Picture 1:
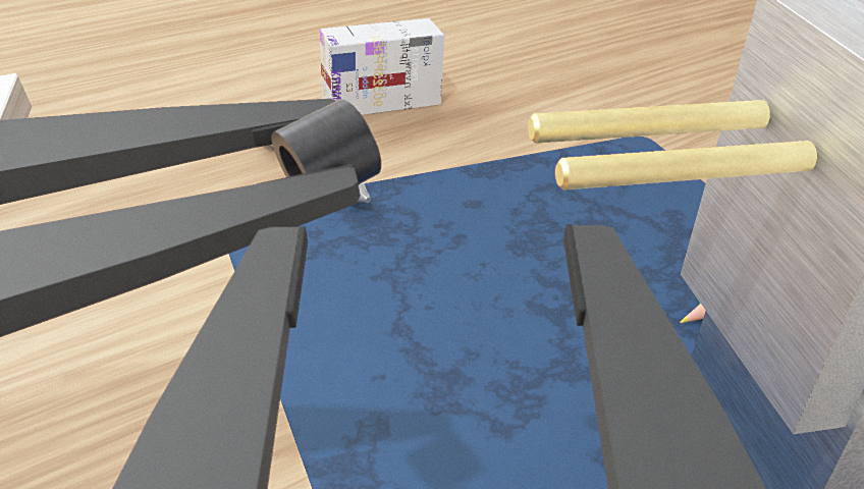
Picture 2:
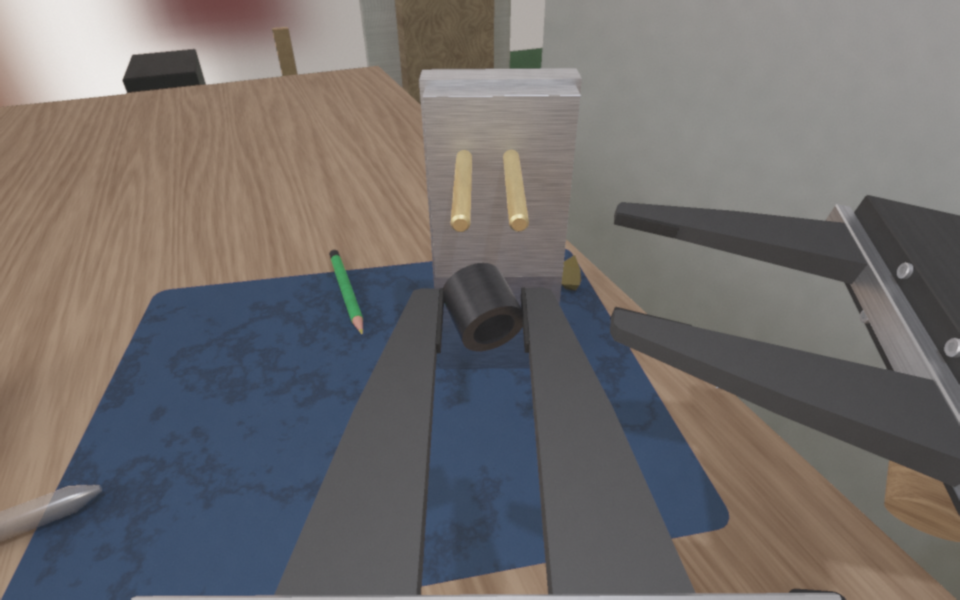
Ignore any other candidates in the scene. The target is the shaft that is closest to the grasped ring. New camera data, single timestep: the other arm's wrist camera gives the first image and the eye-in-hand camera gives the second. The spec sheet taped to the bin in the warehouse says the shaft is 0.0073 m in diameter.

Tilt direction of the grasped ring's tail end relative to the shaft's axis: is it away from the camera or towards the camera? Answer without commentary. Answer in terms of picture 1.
towards
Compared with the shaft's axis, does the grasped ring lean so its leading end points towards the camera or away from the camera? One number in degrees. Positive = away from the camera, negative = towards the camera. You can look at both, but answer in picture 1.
13
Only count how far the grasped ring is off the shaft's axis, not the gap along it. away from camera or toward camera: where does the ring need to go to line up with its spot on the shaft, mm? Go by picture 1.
away from camera, 6 mm
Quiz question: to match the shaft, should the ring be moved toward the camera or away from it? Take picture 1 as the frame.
Away from it
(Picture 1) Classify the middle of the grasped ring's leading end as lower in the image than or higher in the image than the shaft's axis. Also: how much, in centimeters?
higher, 0.1 cm
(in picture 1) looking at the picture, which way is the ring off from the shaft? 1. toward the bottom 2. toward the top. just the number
2
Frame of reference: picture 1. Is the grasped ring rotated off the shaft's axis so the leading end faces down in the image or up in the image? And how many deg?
up, 22 degrees
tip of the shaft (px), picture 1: (531, 128)
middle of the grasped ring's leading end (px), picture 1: (359, 136)
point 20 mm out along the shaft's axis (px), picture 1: (452, 133)
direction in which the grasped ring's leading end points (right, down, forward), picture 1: [0.82, -0.48, 0.33]
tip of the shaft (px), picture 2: (460, 224)
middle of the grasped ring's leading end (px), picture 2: (471, 285)
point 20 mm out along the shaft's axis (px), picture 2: (458, 254)
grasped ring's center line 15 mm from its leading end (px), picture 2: (490, 323)
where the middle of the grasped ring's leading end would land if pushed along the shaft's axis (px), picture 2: (472, 216)
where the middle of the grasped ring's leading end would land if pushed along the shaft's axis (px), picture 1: (538, 125)
